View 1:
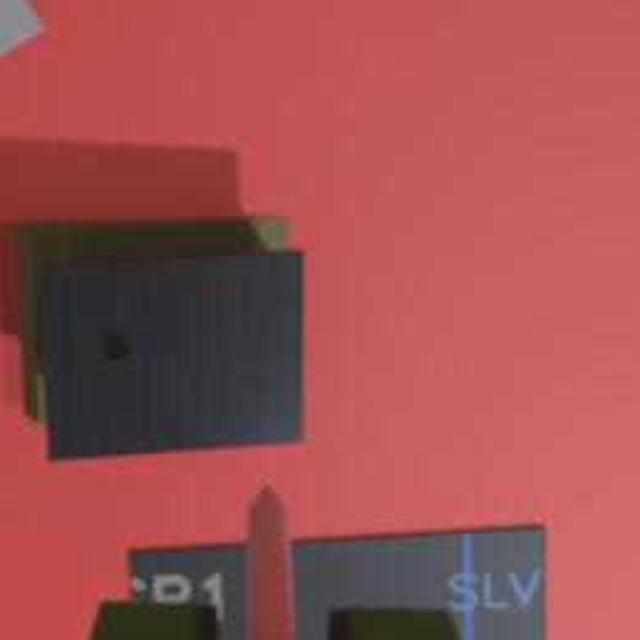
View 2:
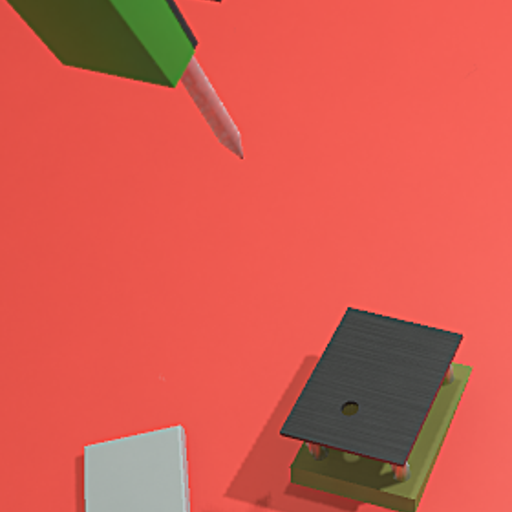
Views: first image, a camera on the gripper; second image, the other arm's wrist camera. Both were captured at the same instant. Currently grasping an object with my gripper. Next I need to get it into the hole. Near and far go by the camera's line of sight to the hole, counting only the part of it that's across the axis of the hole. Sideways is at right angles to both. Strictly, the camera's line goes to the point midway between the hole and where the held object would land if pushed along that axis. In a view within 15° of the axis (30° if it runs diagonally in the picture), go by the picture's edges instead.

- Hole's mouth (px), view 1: (115, 345)
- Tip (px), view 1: (266, 486)
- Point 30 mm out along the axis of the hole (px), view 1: (132, 417)
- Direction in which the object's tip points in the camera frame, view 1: [0.08, -0.20, 0.98]
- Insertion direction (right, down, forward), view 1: [-0.11, -0.20, 0.97]
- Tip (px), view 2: (242, 157)
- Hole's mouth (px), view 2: (349, 408)
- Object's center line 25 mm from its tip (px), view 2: (192, 76)
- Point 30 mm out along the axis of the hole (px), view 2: (325, 345)
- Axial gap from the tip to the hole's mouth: 79.4 mm
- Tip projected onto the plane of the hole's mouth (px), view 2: (324, 366)
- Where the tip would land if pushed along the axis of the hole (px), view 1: (177, 272)
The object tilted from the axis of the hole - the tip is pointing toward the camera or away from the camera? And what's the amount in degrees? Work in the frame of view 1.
Away, 3°
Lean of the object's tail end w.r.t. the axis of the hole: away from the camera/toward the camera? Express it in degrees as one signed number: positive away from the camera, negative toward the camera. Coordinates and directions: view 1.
-3
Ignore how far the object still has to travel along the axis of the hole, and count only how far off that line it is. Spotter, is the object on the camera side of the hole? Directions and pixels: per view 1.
Yes
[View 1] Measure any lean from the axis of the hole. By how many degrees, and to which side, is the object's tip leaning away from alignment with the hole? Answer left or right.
10 degrees, right
